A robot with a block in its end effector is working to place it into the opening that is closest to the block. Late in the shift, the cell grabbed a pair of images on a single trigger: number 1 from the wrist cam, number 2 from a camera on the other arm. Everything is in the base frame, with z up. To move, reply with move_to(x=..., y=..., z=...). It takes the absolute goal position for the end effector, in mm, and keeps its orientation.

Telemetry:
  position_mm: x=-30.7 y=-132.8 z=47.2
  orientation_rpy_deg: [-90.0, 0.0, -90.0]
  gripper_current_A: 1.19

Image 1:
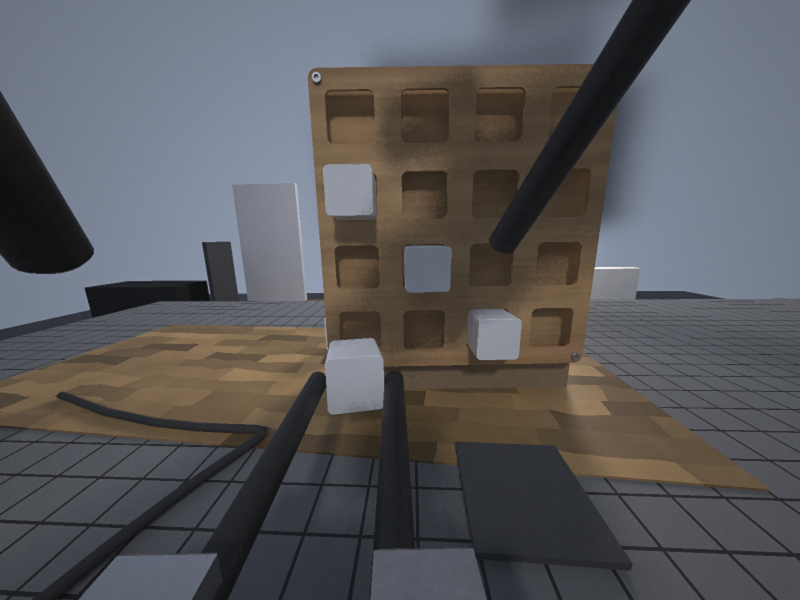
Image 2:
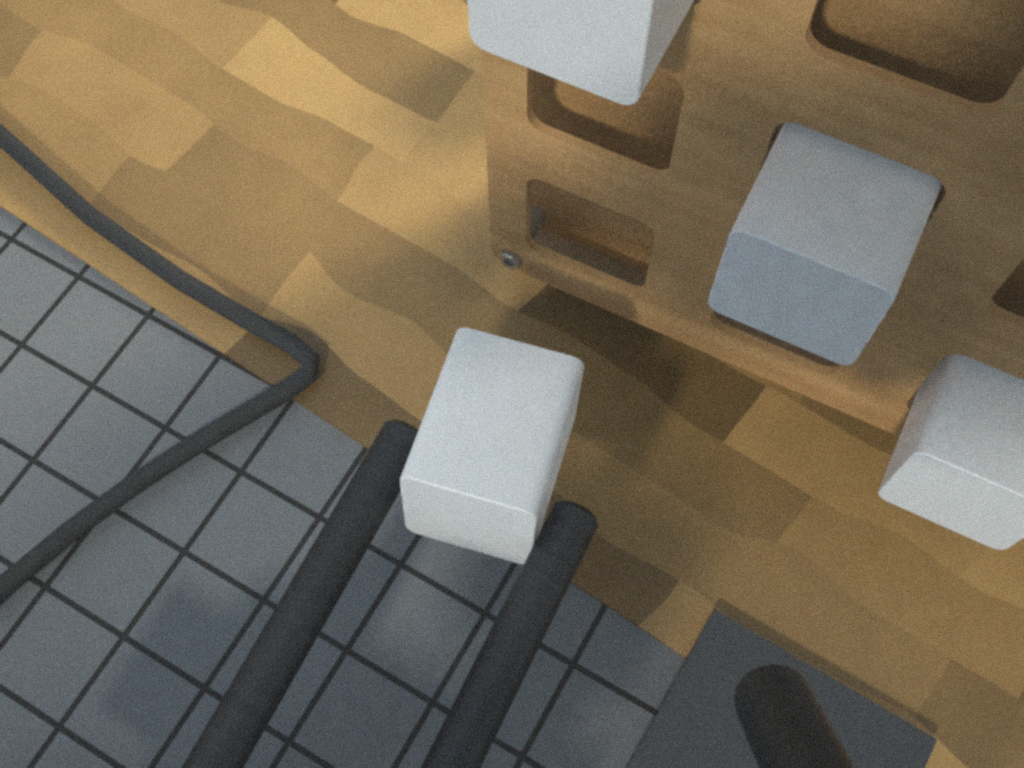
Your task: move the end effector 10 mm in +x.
move_to(x=-20.7, y=-132.8, z=47.2)
